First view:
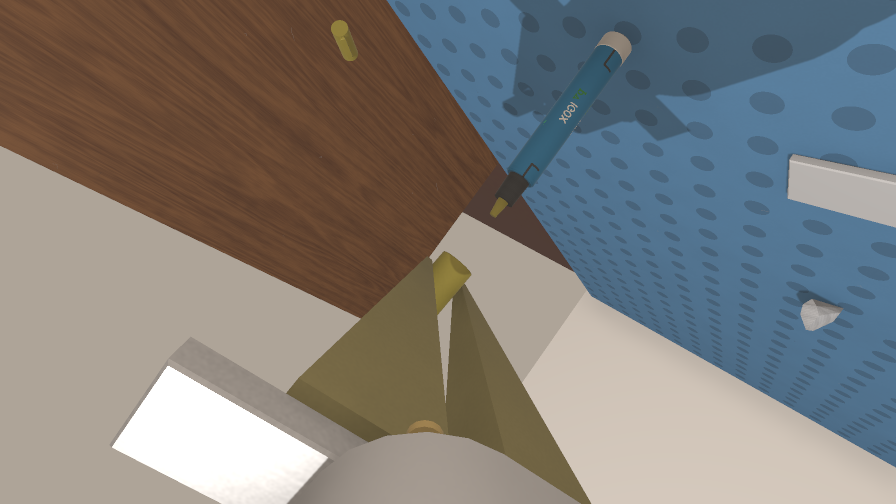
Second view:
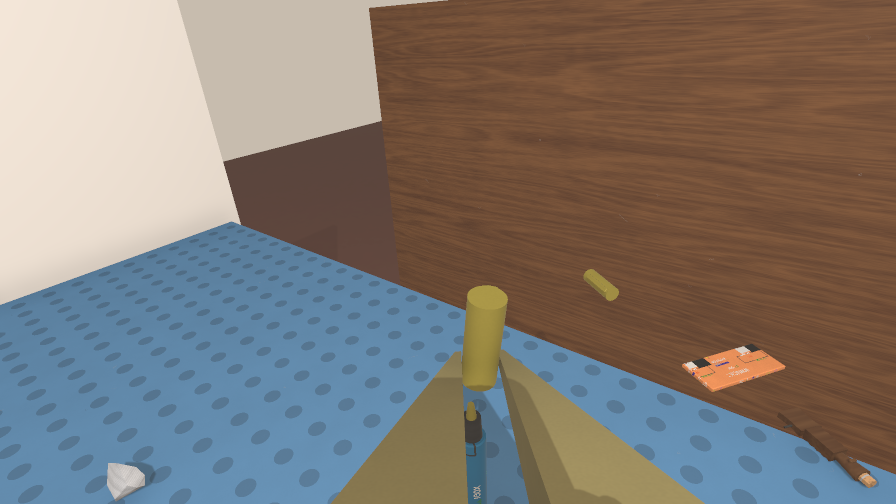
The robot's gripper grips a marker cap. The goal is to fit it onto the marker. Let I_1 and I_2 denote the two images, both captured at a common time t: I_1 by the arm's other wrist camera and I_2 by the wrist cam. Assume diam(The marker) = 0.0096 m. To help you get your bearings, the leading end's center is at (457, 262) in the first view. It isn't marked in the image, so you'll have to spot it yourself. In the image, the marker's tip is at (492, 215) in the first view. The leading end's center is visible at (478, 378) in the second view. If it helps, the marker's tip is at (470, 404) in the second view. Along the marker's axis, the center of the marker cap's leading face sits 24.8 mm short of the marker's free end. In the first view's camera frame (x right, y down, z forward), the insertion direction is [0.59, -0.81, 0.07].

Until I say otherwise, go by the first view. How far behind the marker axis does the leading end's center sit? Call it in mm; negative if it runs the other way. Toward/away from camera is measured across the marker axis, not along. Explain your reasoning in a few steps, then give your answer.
The first view: leading end at (457, 262), marker at (492, 215)
The second view: leading end at (478, 378), marker at (470, 404)
Let g be the gap along the axis, d the offset away from the first view's camera, and s the offset to the right in the first view
s ≈ -0.1 mm
In the first view it looks 22.2 mm out along the axis: 0.98 g + 0.19 d = 22.2
In the second view it looks 9.5 mm out along the axis: 0.69 g + 0.69 d - 0.2 s = 9.5
Solving: g = 24.8 mm, d = -11.1 mm
So: -11.1

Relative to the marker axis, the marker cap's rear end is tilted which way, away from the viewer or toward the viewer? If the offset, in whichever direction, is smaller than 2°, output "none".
toward

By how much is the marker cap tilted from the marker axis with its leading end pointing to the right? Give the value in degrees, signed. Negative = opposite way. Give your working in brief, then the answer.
Leading end at (457, 262)
10 mm back along its center line: (440, 282)
If it were straight, that would be at (442, 284)
The difference has a component of 2.0 px to the left
At about 2.64 px/mm, that's 2.0 / 2.64 = 0.8 mm
Its rear end leans asin(0.8 / 10) = 5° that way, so its leading end points to the right
So: 5

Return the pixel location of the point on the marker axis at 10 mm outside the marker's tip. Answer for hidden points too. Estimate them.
(478, 235)

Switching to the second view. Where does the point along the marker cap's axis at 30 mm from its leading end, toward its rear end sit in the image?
(485, 317)

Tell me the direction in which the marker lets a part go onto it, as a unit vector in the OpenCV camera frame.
[0.05, 0.89, 0.45]

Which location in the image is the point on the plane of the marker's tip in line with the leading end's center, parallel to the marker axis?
(479, 423)

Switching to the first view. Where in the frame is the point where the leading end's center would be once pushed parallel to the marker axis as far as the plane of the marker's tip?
(495, 210)
